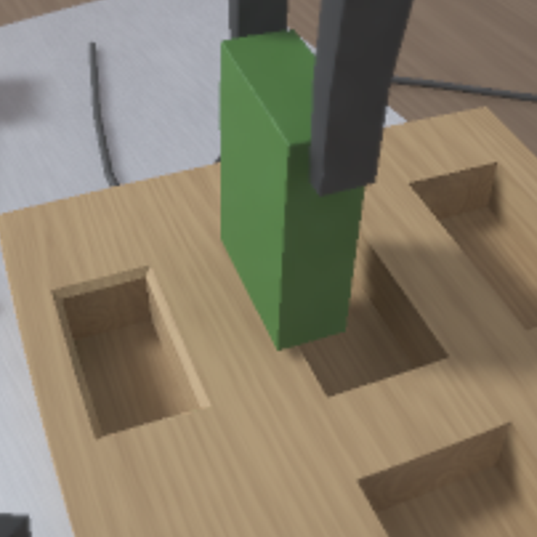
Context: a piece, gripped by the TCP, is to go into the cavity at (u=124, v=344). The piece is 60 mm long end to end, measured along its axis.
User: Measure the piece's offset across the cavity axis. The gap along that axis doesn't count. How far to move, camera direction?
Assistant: 14.1 mm toward the camera.

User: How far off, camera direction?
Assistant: 14.1 mm too far from the camera.

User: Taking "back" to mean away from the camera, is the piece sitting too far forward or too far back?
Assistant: too far back

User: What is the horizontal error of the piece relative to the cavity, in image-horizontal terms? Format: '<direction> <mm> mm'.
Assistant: right 38.8 mm

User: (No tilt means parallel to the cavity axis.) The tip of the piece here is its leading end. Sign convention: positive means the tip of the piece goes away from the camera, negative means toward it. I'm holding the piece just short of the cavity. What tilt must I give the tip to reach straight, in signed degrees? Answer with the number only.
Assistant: -2

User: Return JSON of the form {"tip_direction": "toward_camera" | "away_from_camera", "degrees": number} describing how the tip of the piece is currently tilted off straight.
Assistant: {"tip_direction": "away_from_camera", "degrees": 2}

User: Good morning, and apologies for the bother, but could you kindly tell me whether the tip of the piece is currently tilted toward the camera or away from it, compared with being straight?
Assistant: Away
